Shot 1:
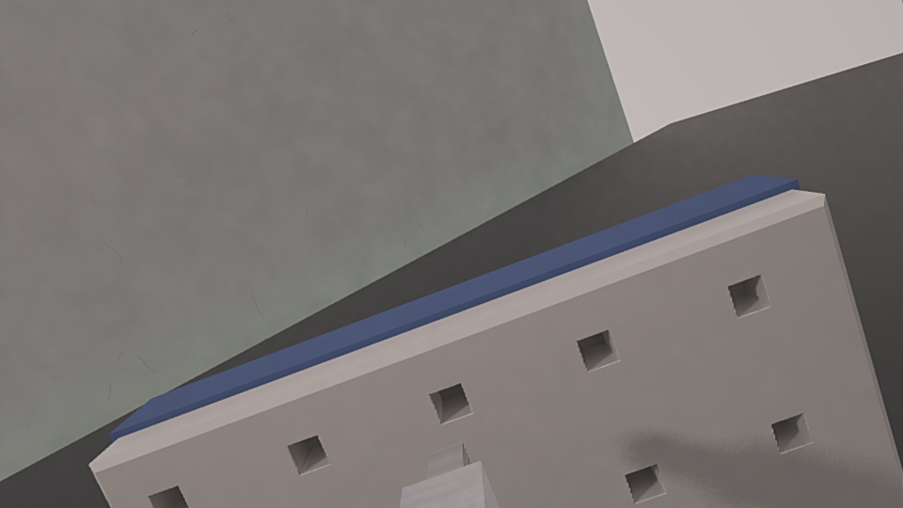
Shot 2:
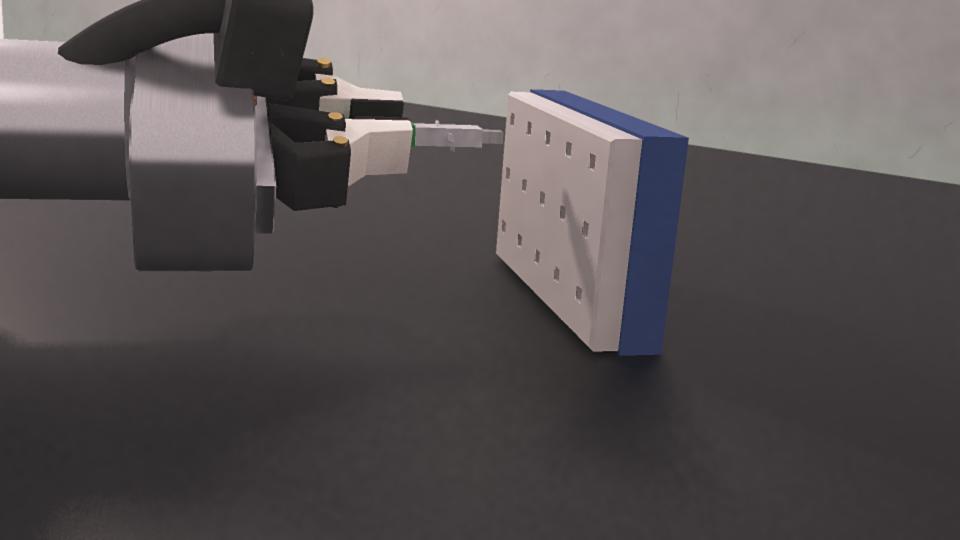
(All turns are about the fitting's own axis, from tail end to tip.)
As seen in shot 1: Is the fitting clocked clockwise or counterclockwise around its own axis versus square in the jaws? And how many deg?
20.9 deg counterclockwise

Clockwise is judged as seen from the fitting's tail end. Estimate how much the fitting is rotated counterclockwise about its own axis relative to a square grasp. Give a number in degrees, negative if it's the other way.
+20.9
